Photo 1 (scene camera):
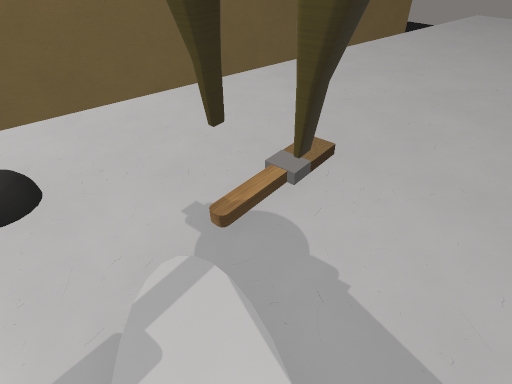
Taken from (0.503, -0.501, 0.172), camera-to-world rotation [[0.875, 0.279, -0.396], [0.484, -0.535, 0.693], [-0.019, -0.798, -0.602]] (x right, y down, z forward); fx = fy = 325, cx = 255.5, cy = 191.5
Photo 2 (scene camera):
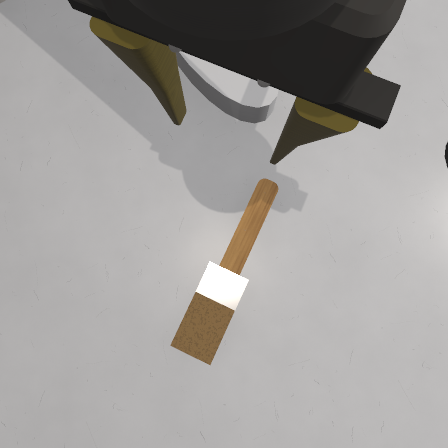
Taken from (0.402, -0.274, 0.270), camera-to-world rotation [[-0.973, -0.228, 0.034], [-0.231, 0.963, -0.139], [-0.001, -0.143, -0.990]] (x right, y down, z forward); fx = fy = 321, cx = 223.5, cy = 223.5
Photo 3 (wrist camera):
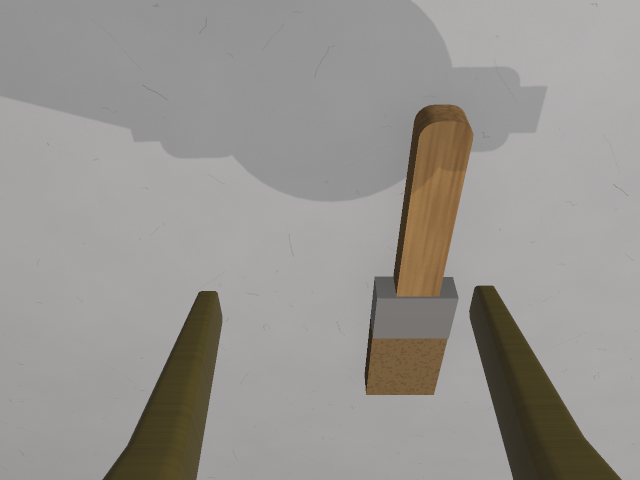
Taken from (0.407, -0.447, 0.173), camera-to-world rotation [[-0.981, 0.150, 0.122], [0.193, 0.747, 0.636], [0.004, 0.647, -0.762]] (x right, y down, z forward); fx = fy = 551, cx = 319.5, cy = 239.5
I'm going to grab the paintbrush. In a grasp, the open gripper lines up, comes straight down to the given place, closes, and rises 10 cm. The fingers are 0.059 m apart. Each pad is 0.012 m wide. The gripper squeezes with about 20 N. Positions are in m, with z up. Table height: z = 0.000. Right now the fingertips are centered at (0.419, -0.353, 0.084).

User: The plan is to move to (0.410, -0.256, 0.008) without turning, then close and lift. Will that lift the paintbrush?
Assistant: Yes.
